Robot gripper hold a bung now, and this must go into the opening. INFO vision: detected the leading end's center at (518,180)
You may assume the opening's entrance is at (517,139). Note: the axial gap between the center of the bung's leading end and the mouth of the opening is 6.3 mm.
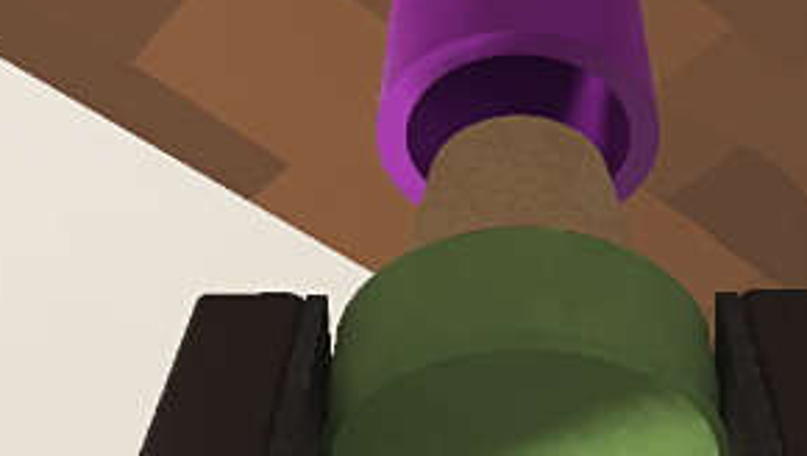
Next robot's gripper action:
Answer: It's lined up and straight, so push it straight in.

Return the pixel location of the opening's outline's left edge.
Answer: (405,140)

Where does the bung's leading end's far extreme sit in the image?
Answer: (519,241)

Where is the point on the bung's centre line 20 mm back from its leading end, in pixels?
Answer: (521,337)

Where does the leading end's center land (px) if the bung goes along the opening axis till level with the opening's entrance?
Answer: (518,139)

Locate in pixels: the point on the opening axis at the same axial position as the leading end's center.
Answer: (518,180)
